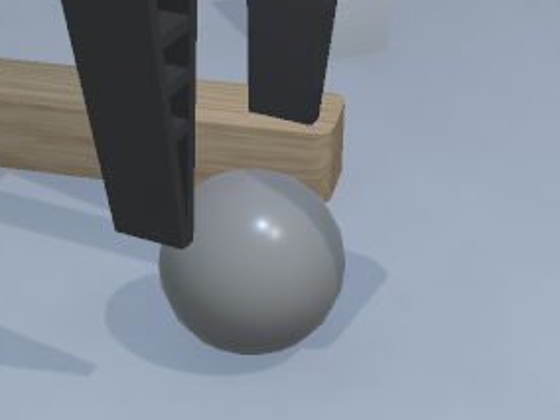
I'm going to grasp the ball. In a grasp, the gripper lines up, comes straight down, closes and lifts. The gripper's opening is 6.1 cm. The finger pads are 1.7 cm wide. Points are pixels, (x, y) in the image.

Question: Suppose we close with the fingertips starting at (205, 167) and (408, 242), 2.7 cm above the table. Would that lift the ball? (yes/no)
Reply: no
